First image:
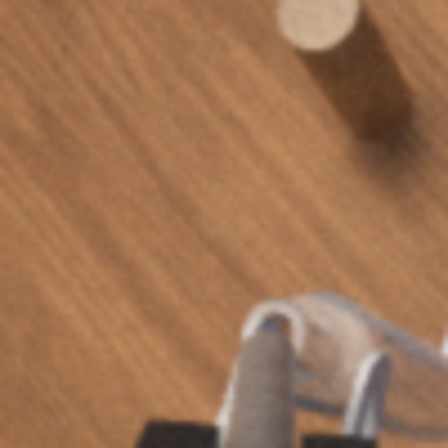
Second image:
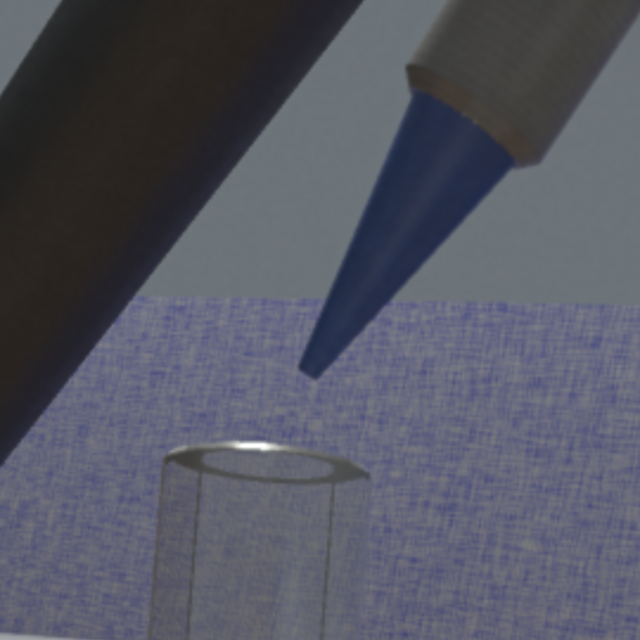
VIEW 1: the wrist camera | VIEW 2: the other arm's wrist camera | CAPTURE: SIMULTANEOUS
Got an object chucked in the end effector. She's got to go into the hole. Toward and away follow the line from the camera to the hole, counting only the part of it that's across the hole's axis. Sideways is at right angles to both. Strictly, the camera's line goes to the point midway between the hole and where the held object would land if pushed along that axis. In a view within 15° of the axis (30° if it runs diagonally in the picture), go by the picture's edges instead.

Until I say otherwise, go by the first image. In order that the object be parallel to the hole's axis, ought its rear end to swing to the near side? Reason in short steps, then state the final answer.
Tip at x=270, y=327
50 mm back along its center line: x=263, y=410
If it were straight, that would be at x=147, y=276
The difference has a component of 133.1 px to the near side
At about 5.37 px/mm, that's 133.1 / 5.37 = 24.8 mm
Its rear end leans asin(24.8 / 50) = 30° that way, so its tip points to the far side
So: No

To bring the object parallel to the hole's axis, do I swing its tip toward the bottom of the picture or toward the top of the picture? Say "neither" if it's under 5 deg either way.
Down
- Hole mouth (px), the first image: x=273, y=333
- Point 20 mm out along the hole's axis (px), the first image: x=231, y=316
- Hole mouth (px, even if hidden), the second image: x=268, y=465
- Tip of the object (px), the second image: x=306, y=374
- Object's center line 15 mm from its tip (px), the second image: x=431, y=181
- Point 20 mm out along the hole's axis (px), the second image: x=290, y=177
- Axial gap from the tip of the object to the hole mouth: 6.7 mm
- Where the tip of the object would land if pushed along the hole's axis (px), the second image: x=299, y=469
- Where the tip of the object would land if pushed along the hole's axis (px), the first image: x=283, y=333
